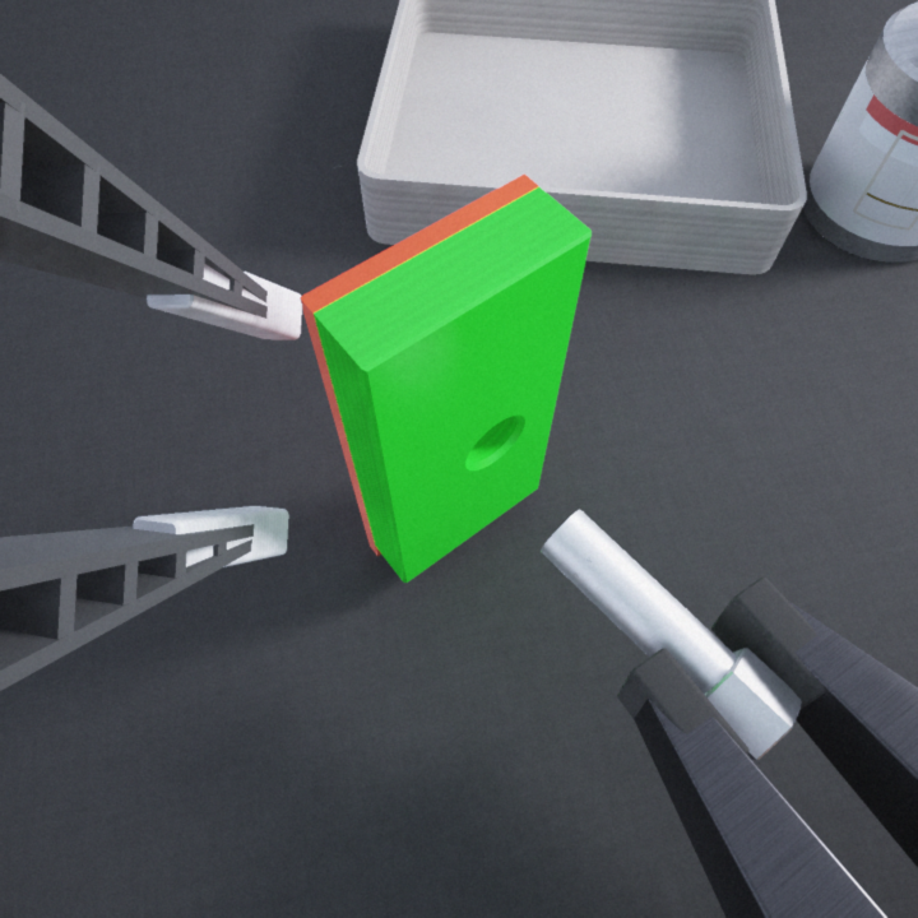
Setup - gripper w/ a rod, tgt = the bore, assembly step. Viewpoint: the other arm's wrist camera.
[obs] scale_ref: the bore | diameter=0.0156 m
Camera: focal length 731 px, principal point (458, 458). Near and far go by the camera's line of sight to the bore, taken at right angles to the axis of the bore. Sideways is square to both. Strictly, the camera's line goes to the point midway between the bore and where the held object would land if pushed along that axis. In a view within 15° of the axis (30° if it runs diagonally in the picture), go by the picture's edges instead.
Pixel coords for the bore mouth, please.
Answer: (496, 443)
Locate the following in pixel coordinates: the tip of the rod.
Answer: (560, 530)
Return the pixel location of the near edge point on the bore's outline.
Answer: (487, 434)
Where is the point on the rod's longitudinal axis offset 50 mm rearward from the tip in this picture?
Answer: (734, 696)
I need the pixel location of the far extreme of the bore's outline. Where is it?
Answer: (503, 451)
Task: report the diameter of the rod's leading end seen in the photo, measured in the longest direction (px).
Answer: 58 px
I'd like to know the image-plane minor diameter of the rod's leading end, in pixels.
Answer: 5 px
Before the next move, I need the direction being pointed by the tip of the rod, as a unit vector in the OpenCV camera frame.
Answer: [-0.70, -0.67, 0.25]
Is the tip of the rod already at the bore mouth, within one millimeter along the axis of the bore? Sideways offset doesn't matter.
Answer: no
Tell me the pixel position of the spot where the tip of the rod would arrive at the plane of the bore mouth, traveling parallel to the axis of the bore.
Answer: (487, 450)
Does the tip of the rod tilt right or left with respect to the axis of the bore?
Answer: left
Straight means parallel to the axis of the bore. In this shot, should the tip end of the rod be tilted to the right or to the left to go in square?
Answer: It should be tilted to the right.
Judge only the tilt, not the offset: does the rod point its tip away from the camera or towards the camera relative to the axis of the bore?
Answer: towards
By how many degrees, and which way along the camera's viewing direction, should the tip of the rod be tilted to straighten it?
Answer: 8° away from the camera
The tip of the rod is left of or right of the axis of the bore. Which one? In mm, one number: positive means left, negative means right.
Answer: 2.6
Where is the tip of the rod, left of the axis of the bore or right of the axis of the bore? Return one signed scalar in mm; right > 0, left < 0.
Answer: -2.6
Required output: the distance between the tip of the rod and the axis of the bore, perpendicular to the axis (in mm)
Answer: 2.7 mm
